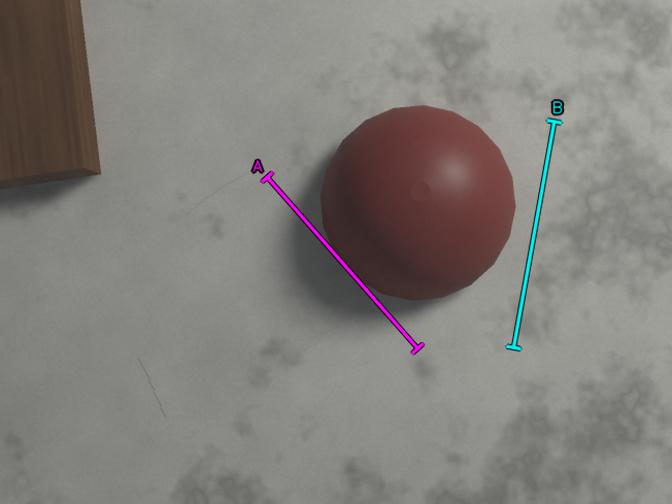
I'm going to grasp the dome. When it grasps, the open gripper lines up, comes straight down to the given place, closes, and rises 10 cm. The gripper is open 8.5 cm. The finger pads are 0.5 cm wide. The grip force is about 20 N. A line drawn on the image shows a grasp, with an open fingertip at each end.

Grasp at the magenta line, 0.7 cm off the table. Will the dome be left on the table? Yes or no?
Yes
